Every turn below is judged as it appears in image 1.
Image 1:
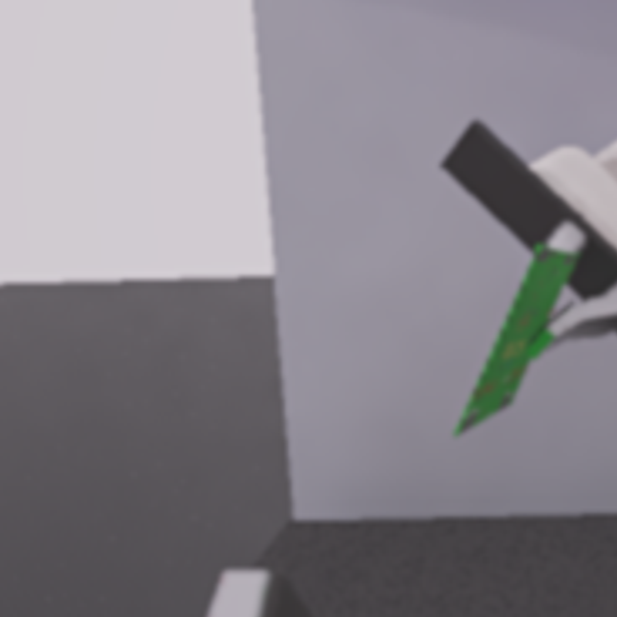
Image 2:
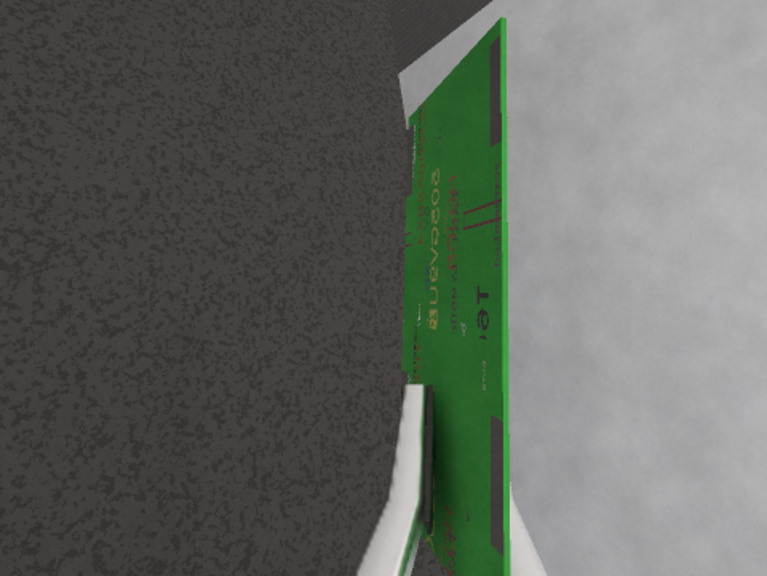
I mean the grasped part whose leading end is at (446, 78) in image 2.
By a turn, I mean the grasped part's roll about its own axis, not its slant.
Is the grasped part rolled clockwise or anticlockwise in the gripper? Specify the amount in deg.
19.2° anticlockwise
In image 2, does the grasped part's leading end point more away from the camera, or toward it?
Away
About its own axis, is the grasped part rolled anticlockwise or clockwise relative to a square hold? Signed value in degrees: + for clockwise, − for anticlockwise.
-19.2
